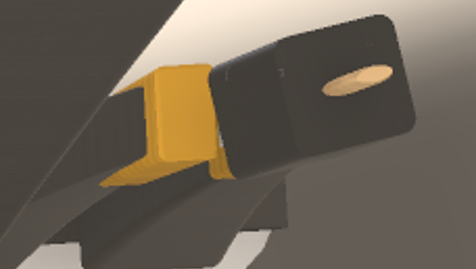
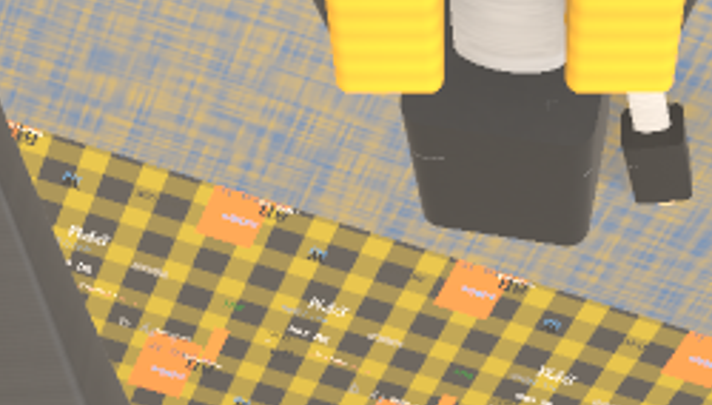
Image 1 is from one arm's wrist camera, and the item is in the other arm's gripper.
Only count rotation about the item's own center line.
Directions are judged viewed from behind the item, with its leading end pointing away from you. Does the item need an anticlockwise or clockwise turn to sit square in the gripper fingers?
anticlockwise

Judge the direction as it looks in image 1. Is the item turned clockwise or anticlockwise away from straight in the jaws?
anticlockwise

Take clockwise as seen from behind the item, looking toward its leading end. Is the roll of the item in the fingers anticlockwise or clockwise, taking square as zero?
clockwise
